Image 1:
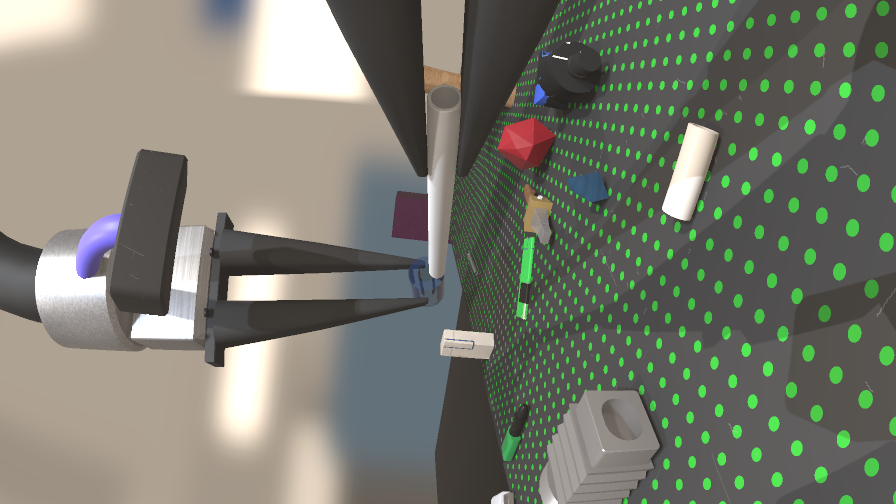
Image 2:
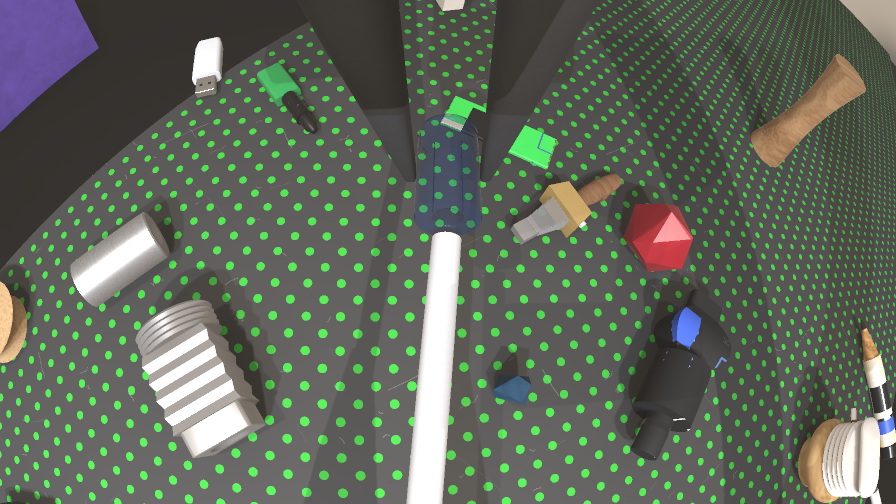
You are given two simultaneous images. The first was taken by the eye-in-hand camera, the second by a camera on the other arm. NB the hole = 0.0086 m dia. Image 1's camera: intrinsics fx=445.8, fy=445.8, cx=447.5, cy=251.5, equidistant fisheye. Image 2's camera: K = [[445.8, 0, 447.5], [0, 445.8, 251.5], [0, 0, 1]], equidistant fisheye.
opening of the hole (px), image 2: (448,218)

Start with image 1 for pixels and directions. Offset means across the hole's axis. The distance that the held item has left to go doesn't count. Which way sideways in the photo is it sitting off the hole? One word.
right

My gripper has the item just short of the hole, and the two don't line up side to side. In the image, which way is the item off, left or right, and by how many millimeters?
Right, 6 mm
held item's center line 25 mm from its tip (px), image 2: (439,324)

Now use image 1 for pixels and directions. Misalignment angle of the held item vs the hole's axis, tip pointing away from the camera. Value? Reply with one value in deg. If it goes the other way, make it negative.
4
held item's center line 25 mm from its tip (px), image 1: (437,255)
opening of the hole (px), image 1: (426,273)
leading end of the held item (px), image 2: (446,239)
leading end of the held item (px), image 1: (436,270)
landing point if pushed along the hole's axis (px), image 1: (437,272)
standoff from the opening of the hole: 3 mm

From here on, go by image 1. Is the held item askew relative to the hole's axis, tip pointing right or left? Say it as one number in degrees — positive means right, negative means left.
-1
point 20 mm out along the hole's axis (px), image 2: (448,285)
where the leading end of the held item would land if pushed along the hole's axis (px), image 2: (446,229)

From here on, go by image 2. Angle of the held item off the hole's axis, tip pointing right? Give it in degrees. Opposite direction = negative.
4
